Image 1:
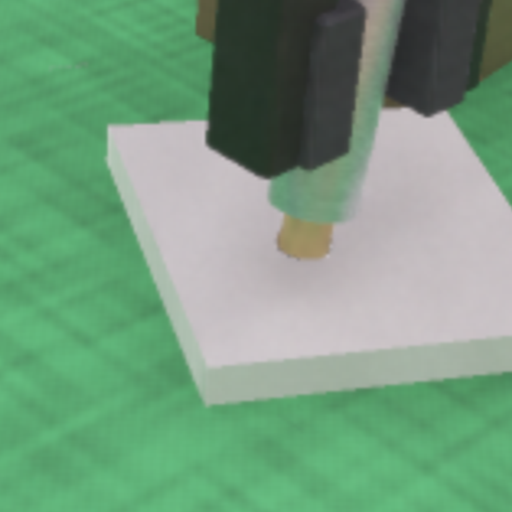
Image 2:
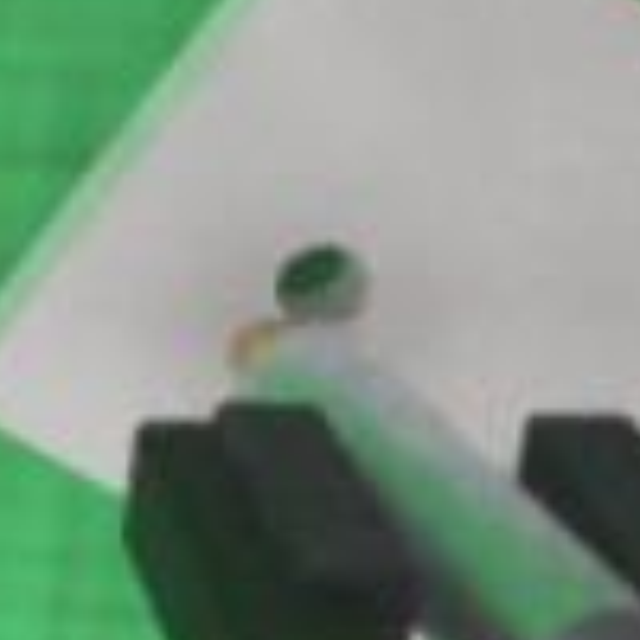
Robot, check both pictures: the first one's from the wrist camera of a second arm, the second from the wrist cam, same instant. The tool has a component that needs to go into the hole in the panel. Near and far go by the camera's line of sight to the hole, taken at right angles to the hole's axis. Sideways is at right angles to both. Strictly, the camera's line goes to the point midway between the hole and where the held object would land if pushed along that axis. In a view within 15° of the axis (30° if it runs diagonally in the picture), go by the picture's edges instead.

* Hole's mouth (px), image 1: (303, 242)
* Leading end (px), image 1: (302, 248)
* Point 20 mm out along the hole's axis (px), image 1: (322, 84)
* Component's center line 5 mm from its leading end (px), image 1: (311, 206)
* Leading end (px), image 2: (264, 353)
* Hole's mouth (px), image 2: (322, 289)
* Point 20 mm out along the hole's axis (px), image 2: (429, 451)
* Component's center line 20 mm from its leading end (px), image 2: (425, 515)
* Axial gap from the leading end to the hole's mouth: 2.8 mm
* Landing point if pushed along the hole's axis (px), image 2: (252, 333)
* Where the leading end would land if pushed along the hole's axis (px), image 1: (300, 269)

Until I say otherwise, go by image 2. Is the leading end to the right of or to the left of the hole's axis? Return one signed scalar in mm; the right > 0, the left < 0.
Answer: -5.5

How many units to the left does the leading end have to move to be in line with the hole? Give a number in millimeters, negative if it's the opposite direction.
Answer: -5.5

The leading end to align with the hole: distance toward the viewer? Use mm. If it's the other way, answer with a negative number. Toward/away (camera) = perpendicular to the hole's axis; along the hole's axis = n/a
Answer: 0.5

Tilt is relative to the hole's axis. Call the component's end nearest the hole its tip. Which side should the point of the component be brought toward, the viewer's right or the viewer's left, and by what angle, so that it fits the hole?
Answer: The viewer's right, 9.5°

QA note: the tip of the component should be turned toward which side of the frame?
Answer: Right
